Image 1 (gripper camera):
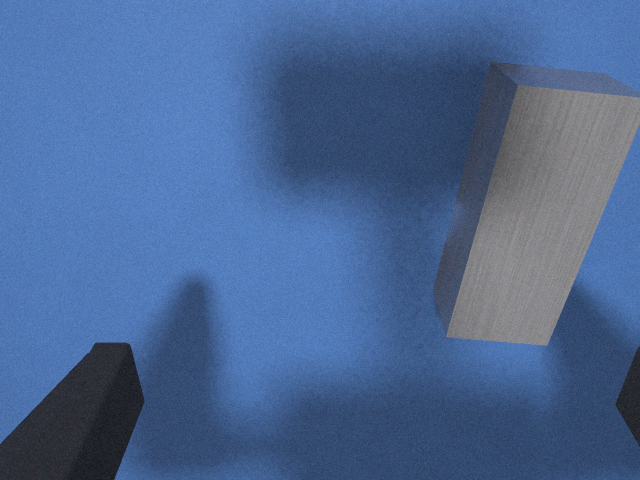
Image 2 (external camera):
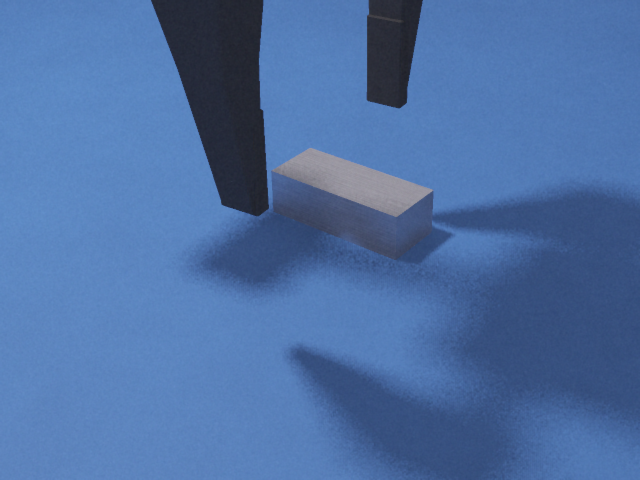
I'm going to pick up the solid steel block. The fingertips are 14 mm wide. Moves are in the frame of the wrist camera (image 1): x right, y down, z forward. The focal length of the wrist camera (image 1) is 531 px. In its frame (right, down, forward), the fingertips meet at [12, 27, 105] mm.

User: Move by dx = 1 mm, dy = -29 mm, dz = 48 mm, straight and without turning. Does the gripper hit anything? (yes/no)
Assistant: yes

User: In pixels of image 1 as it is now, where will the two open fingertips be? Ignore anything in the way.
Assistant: [198, 232] and [531, 232]

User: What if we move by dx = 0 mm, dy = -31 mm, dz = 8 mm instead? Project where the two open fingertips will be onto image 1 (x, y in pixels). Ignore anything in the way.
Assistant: [151, 216] and [602, 217]

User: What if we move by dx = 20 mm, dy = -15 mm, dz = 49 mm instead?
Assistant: [265, 277] and [596, 278]
